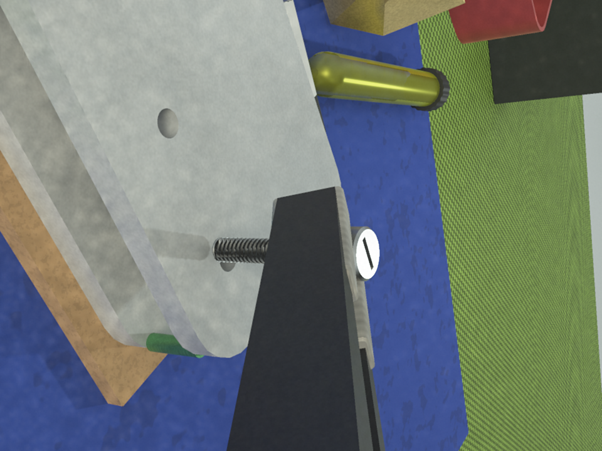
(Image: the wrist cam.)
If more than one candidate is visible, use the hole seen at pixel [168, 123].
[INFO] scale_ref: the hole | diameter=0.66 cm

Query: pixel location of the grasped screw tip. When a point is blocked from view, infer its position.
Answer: [219, 249]

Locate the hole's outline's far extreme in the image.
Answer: [178, 124]

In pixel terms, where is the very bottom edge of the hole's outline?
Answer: [169, 138]

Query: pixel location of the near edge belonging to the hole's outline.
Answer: [157, 122]

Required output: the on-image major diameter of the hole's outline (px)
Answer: 30 px

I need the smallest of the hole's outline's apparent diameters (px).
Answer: 21 px

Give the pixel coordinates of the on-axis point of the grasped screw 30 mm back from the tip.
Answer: [327, 252]

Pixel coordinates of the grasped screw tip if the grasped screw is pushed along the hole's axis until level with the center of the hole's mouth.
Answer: [212, 249]

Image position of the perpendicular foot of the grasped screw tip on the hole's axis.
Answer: [174, 122]

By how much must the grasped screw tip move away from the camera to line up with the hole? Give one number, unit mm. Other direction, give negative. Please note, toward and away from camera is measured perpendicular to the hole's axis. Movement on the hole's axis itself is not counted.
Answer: -12.7
